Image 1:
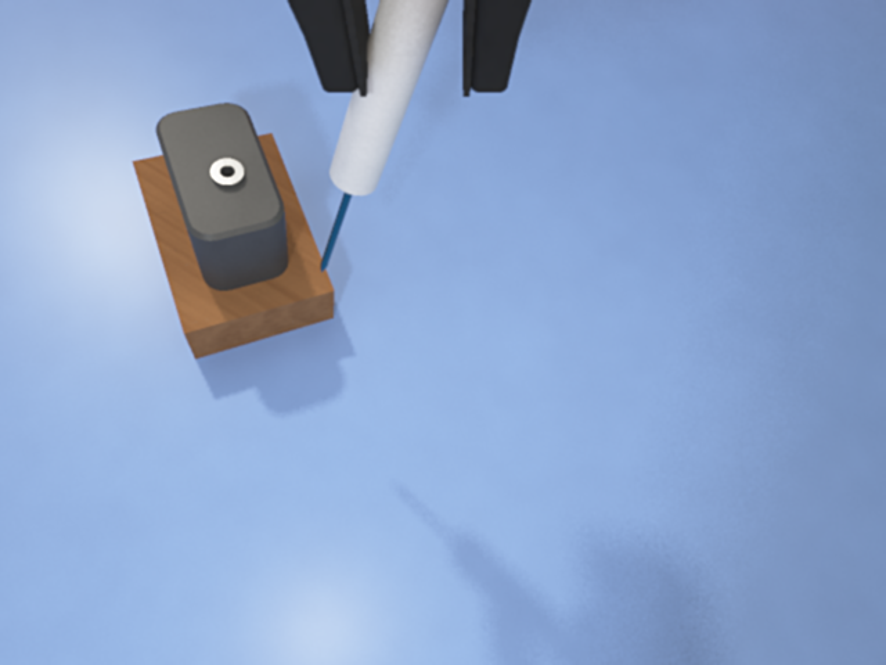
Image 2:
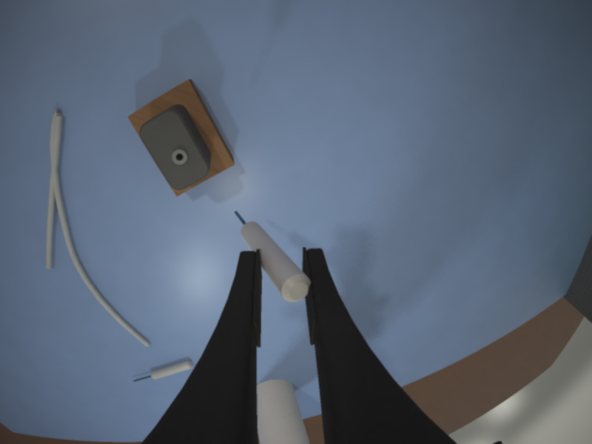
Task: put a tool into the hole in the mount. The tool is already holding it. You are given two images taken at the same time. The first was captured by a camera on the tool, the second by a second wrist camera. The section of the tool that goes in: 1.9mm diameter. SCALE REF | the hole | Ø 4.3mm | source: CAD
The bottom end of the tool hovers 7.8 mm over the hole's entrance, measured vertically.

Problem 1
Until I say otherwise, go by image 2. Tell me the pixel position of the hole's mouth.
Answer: [179, 157]
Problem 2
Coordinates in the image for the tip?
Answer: [235, 211]
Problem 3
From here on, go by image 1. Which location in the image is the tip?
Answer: [321, 271]
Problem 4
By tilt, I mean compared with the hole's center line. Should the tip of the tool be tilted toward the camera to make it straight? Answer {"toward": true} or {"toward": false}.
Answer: {"toward": false}
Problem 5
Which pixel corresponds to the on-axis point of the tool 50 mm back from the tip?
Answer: [372, 124]
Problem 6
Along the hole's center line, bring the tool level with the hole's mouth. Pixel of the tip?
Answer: [321, 286]
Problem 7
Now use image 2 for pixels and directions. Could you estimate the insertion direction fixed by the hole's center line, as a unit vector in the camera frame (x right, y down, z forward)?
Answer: [-0.23, -0.45, 0.86]
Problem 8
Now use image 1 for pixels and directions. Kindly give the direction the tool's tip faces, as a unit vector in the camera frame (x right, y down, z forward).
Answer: [-0.34, 0.50, 0.79]
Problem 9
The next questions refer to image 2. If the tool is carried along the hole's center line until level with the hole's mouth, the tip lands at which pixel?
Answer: [234, 205]
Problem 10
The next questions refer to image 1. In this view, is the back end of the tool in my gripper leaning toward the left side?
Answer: No
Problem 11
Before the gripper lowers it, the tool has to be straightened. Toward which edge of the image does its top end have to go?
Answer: Left
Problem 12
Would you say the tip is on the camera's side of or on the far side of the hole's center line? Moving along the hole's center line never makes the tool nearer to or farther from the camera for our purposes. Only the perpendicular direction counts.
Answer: camera's side
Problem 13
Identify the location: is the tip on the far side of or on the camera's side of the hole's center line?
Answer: camera's side
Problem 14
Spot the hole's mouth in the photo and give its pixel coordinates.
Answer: [227, 171]
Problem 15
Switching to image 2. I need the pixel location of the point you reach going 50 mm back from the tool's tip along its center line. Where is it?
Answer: [260, 243]
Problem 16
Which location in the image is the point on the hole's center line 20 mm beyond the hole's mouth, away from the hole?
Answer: [174, 167]
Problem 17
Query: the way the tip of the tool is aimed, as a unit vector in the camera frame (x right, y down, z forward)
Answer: [-0.40, -0.31, 0.86]
